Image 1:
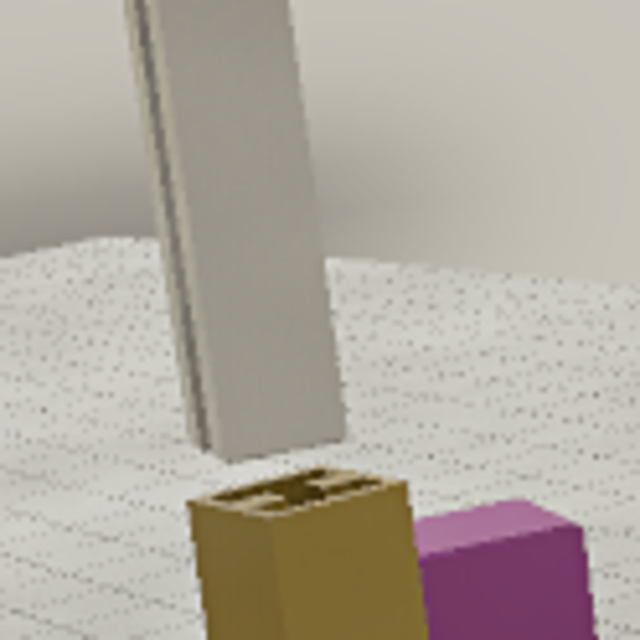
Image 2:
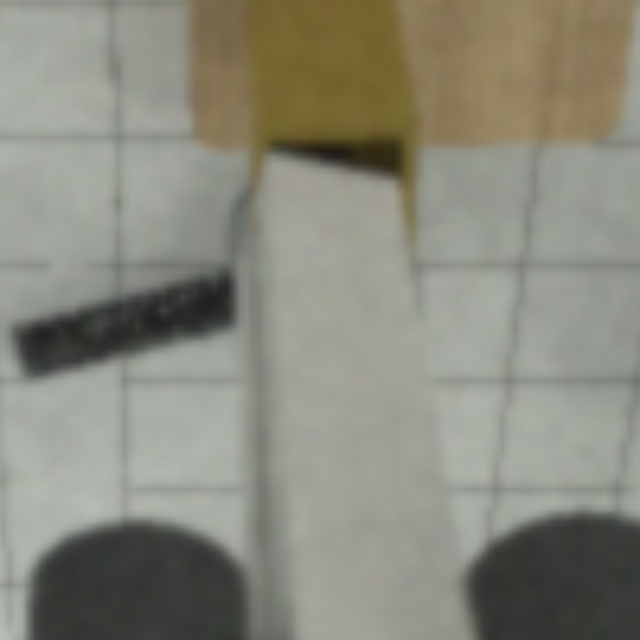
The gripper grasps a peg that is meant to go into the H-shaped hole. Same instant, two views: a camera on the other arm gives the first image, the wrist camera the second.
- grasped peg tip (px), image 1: [268, 444]
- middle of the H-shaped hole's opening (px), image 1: [296, 490]
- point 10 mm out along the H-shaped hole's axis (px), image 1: [279, 376]
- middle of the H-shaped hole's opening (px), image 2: [335, 201]
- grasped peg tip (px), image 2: [314, 224]
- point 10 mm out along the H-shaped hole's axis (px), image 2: [341, 257]
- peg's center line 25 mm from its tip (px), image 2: [329, 382]
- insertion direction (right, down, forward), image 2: [0.01, -0.64, 0.77]
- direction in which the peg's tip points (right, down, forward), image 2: [0.01, -0.64, 0.77]
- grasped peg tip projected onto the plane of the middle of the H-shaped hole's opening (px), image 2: [312, 200]
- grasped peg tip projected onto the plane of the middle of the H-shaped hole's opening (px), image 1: [275, 495]
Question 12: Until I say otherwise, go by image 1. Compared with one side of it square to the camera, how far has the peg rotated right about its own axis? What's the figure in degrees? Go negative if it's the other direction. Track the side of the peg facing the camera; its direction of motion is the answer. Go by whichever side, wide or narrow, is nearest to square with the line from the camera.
16
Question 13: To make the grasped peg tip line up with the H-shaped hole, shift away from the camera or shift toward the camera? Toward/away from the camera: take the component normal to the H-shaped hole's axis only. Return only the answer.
away
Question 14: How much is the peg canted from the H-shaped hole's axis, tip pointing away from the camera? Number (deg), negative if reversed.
0
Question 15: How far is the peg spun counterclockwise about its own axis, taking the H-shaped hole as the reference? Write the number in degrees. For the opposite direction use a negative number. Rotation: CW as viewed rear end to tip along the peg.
-14
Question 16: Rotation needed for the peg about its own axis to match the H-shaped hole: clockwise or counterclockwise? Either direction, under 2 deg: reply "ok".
counterclockwise
